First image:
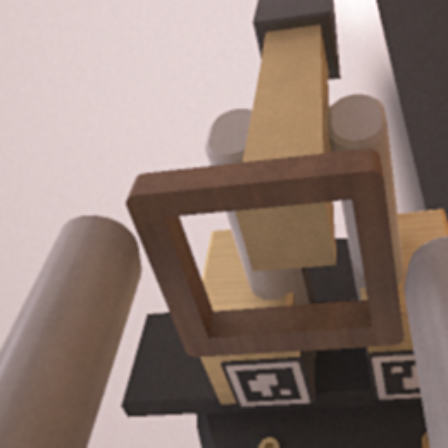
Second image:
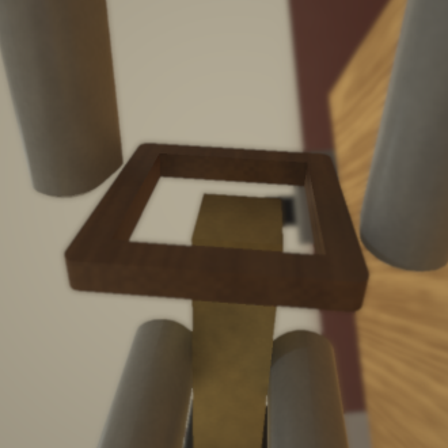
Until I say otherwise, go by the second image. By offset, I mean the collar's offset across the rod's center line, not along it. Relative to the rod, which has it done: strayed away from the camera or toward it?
toward
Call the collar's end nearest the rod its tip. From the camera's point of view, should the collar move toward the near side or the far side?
Toward the far side.
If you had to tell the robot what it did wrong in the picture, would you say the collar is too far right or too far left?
I'd say it's too far left.
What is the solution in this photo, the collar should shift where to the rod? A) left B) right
B
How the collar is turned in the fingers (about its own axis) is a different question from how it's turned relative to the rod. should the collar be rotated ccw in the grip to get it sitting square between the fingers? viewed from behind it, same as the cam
no
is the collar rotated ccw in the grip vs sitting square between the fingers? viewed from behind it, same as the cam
yes
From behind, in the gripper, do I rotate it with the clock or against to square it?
with
